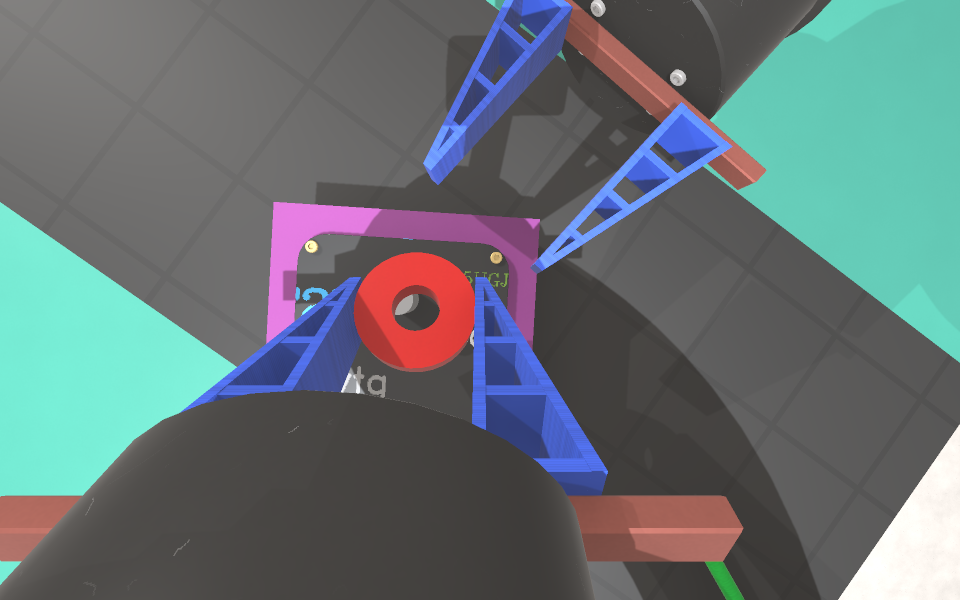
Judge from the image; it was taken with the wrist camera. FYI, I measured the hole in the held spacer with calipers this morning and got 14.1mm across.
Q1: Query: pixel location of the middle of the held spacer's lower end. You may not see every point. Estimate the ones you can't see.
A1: (417, 315)

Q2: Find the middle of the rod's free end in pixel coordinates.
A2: (397, 299)

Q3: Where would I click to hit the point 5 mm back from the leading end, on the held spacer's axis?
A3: (416, 310)

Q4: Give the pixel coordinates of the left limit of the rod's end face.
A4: (382, 299)

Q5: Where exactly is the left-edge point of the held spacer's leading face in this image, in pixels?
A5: (359, 314)

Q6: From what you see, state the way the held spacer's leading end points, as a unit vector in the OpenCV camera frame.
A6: [-0.09, 0.32, 0.94]

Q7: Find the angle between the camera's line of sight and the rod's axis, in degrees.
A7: 10°

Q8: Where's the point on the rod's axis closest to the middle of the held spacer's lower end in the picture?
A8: (389, 299)

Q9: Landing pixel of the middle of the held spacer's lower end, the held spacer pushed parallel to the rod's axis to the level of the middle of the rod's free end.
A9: (422, 313)

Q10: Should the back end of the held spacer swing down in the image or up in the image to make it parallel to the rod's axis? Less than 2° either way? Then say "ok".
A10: Down

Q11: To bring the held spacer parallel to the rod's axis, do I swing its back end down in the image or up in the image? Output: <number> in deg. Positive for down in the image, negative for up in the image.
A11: 19

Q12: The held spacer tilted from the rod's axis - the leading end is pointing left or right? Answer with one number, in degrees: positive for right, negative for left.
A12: -3

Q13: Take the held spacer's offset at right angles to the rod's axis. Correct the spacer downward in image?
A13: No

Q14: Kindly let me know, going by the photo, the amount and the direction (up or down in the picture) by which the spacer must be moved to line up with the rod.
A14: Up, 4.7 mm

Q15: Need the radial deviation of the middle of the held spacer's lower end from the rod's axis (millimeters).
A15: 9.9 mm
